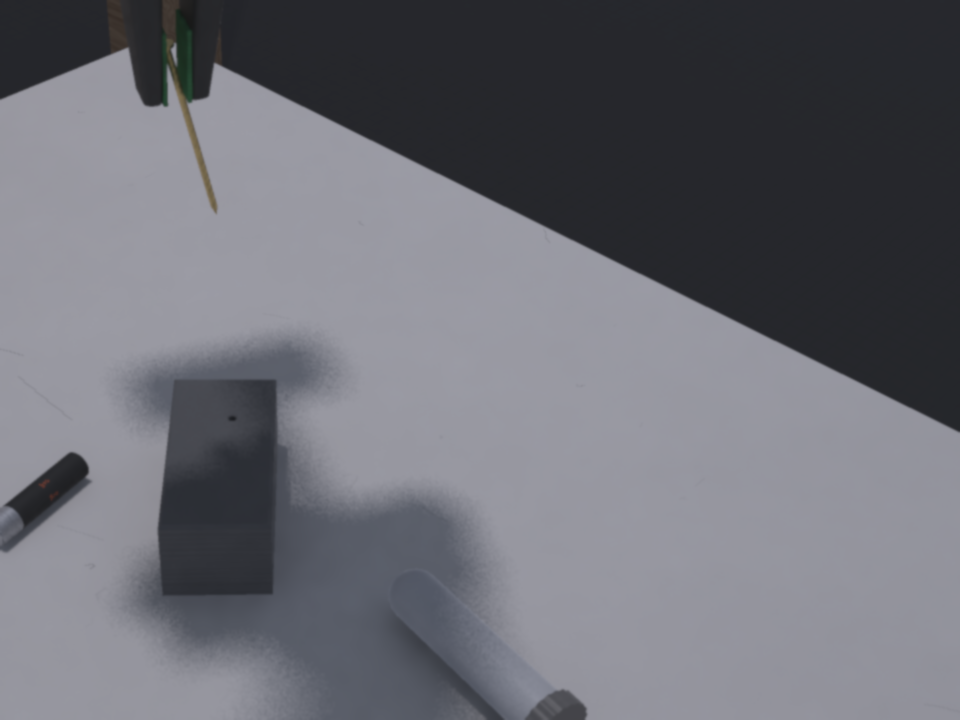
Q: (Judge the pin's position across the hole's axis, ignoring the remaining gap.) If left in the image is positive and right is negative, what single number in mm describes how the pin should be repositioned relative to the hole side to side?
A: -2.4 mm
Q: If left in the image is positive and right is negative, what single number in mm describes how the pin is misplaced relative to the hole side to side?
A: +2.4 mm
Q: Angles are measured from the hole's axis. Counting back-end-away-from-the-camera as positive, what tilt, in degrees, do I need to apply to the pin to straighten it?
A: 3 degrees
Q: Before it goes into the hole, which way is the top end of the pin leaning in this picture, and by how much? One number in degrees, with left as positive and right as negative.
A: 12°
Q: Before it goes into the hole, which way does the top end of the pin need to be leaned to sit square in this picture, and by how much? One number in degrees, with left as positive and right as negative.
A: -12°
